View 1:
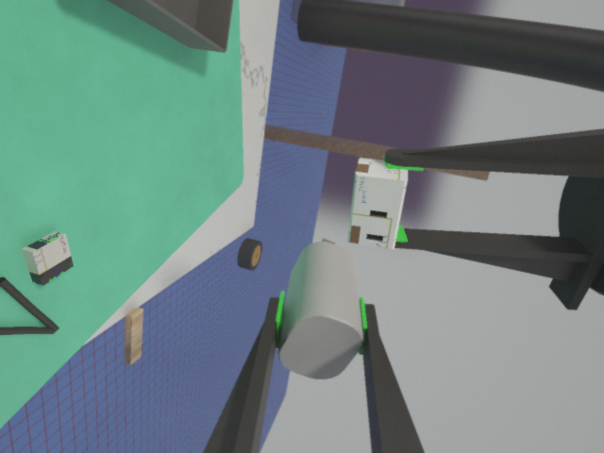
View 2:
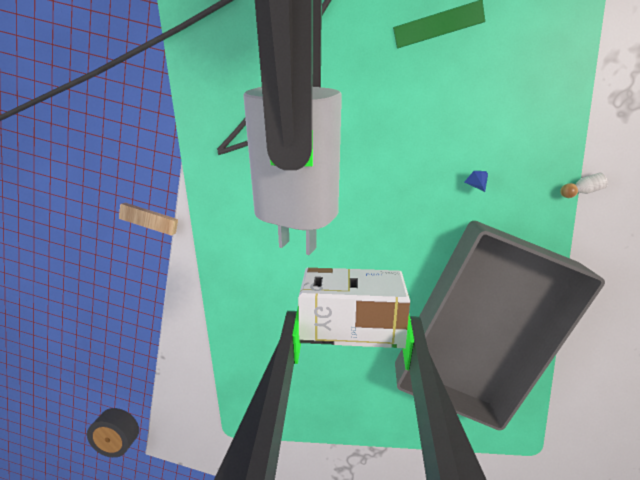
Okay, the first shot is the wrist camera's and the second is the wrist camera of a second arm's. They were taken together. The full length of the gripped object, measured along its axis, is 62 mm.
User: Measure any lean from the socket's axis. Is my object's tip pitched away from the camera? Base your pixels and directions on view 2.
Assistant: Yes.

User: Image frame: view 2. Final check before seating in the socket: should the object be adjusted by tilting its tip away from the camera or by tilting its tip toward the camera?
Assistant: It should be adjusted by tilting its tip 9° toward the camera.

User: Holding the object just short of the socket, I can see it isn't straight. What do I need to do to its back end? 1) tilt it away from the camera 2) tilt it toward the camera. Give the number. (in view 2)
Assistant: 1

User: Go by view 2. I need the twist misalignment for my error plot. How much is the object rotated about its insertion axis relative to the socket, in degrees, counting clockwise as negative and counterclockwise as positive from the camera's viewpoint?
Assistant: -21°

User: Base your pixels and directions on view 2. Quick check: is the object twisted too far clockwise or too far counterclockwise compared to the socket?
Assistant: clockwise

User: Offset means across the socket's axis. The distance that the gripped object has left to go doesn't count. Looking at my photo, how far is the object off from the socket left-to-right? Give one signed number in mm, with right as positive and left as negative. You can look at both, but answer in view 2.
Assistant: -15 mm

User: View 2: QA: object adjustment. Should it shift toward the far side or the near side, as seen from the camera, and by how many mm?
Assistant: Near side, 25 mm

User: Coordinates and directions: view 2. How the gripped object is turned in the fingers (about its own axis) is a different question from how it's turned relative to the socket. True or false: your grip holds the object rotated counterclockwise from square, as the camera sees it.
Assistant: False

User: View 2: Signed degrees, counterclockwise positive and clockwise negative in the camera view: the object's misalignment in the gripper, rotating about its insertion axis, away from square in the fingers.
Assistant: -21°

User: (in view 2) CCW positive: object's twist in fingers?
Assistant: -21°
